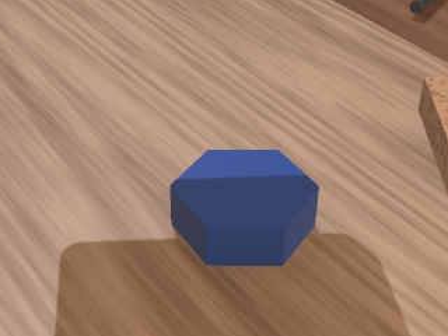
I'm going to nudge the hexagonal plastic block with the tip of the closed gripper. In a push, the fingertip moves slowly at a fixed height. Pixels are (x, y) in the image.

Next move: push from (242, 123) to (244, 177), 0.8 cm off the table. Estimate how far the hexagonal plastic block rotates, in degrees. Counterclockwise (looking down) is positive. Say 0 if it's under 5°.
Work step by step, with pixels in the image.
In the image, it goes mostly down.
The center of mass is at (243, 205). Projected to the push's height, it's at (244, 201).
The push's line passes through the center of mass.
Pushing down, through the center of mass, slides it with almost no turn.
Answer: 0
